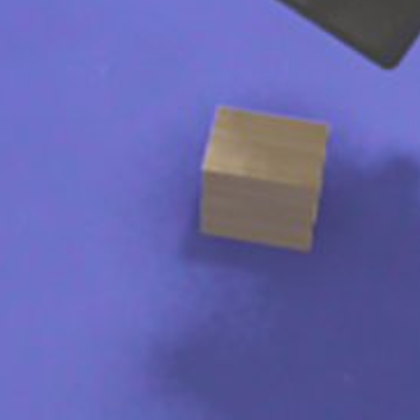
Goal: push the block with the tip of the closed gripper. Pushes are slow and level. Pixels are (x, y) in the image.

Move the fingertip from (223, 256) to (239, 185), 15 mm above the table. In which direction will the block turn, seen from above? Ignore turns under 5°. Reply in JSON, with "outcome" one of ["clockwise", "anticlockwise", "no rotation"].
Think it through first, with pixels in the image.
In the image, it goes mostly up.
The center of mass is at (263, 178). Projected to the push's height, it's at (263, 188).
The push's line passes left of the center of mass.
Pushing up, left of the center of mass, turns it clockwise.
Answer: {"outcome": "clockwise"}
